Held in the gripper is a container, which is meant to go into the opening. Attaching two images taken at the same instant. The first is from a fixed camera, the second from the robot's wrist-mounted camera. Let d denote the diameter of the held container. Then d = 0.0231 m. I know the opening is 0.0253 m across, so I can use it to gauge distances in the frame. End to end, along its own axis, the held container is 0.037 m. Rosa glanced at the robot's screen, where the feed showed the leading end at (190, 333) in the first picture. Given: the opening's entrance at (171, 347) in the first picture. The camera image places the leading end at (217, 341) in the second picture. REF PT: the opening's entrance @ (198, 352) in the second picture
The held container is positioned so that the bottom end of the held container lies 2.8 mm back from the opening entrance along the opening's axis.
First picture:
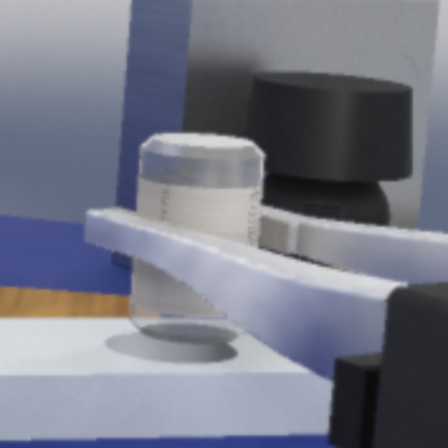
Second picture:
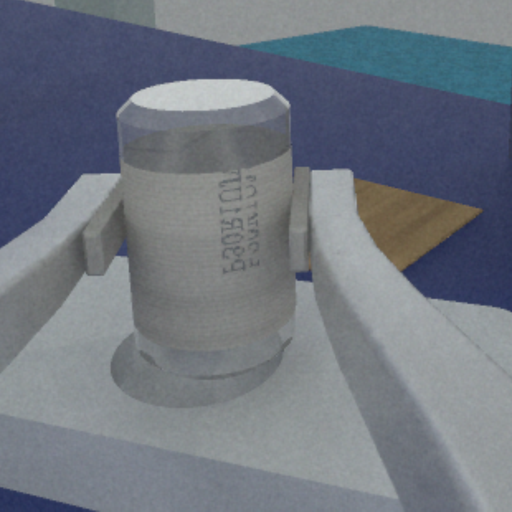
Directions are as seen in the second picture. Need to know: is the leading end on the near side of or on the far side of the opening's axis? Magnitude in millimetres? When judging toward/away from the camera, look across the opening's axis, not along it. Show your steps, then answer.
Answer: The second picture: leading end at (217, 341), opening at (198, 352)
The first picture: leading end at (190, 333), opening at (171, 347)
Let g be the gap along the axis, d the offset away from the second picture's camera, and s the offset to the right in the second picture
s ≈ 2.9 mm
In the second picture it looks 1.3 mm out along the axis: 0.84 g + 0.54 d - 0.01 s = 1.3
In the first picture it looks 3.3 mm across the axis (right is positive): -0.76 d + 0.65 s = 3.3
Solving: g = 2.8 mm, d = -1.9 mm
Final answer: Near side, 1.9 mm
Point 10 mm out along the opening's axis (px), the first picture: (175, 295)
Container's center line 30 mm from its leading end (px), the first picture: (200, 177)
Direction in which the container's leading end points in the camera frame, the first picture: [-0.06, 0.99, 0.14]
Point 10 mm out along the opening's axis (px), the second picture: (194, 291)
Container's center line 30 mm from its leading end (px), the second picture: (206, 143)
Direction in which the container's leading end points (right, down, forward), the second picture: [0.02, 0.97, 0.23]
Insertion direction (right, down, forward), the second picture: [0.01, 0.97, 0.24]
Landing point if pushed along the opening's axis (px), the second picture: (218, 358)
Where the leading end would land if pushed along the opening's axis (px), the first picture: (188, 347)
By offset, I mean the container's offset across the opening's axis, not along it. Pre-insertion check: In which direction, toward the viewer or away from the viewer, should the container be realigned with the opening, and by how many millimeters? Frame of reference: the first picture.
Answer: Toward the viewer, 0.9 mm
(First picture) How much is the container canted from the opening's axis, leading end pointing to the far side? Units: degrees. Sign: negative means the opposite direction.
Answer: -1
